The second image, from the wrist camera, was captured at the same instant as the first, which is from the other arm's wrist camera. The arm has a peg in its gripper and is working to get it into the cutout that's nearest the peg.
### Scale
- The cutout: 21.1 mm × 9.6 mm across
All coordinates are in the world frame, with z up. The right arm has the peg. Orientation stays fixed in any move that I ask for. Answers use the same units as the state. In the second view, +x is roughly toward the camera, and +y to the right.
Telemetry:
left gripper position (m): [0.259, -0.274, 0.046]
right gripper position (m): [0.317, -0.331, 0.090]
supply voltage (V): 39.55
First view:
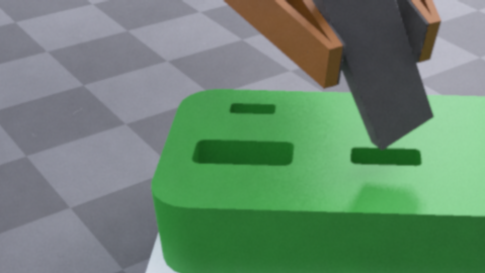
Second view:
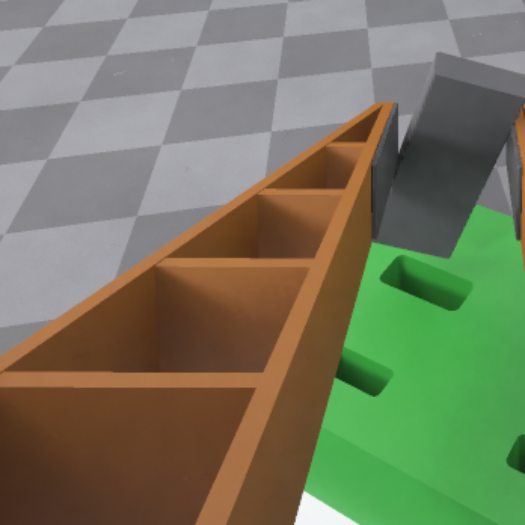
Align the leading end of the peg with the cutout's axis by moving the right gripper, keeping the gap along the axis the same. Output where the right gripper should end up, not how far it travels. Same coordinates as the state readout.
[0.320, -0.328, 0.090]
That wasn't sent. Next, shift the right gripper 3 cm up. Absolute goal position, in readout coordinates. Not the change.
[0.317, -0.331, 0.120]
